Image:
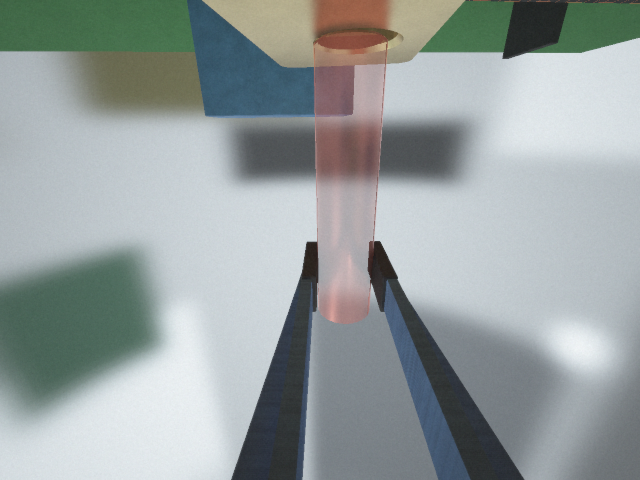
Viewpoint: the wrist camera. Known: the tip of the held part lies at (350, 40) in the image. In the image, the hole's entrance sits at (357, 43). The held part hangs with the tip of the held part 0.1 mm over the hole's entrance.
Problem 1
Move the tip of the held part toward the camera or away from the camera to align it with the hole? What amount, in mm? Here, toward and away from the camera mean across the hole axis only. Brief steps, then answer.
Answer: Tip at (350, 40), hole at (357, 43)
Gap along the axis ≈ 0.1 mm
Pushed straight in, it lands at (350, 40)
Its miss has a component of 3.3 px toward the camera
Scale that way ≈ 0.81 px/mm
Offset = 3.3 / 0.81 = 4.1 mm
=> 4.1 mm away

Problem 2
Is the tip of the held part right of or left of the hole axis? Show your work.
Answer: Tip at (350, 40), hole at (357, 43)
Gap along the axis ≈ 0.1 mm
Pushed straight in, it lands at (350, 40)
Its miss has a component of 7.0 px left
Scale that way ≈ 2.83 px/mm
Offset = 7.0 / 2.83 = 2.5 mm
=> left

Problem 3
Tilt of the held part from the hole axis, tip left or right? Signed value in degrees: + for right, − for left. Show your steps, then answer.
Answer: Tip at (350, 40)
50 mm back along its center line: (346, 183)
If it were straight, that would be at (346, 183)
The difference has a component of 0.0 px right
At about 2.39 px/mm, that's 0.0 / 2.39 = 0.0 mm
Its tail end leans asin(0.0 / 50) = 0° that way
=> 0
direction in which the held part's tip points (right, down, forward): [-0.01, -0.93, -0.37]
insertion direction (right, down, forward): [-0.01, -0.93, -0.37]
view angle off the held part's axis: 76 degrees
